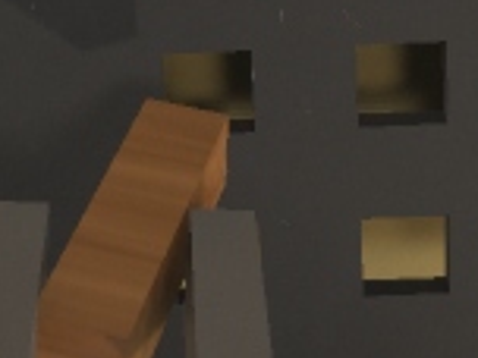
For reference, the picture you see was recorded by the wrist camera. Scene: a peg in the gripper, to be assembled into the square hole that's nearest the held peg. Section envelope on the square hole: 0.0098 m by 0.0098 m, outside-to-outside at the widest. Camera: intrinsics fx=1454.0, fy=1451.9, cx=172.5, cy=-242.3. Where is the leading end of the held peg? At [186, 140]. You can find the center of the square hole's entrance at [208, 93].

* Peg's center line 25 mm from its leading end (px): [102, 315]
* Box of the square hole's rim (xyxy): [161, 50, 255, 136]
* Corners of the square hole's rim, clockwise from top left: [161, 54], [251, 50], [255, 132], [166, 136]
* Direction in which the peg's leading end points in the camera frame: [0.30, -0.38, 0.87]
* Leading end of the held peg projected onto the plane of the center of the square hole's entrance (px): [186, 93]

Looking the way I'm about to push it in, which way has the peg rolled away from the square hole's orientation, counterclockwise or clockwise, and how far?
Clockwise, 6°.

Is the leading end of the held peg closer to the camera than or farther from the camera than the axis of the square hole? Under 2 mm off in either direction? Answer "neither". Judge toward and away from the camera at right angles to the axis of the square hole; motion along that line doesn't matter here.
neither

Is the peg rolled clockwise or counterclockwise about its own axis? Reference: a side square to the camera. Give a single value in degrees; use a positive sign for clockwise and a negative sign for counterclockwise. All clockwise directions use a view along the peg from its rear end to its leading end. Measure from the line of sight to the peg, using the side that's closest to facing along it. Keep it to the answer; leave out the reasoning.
-19

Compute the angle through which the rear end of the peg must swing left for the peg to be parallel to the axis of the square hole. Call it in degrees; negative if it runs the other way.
-17

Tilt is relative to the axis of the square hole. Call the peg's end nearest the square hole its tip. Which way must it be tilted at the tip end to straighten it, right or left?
left

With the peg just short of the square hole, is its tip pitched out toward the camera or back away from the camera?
Out toward the camera
